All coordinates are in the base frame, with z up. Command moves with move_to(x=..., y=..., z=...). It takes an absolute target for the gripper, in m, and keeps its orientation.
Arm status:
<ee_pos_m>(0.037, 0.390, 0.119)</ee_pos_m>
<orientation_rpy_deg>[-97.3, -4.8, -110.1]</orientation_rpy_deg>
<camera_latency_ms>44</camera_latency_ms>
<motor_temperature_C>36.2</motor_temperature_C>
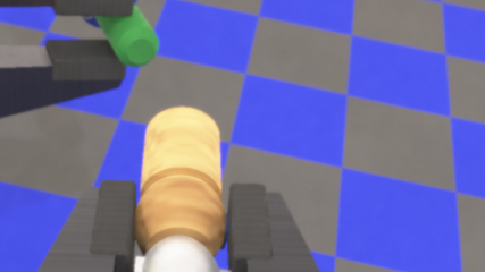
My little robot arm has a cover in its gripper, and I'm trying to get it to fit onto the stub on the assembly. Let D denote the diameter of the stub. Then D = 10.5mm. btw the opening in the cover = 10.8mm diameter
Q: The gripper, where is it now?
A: (0.037, 0.390, 0.119)
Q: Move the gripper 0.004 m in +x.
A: move_to(x=0.041, y=0.390, z=0.119)
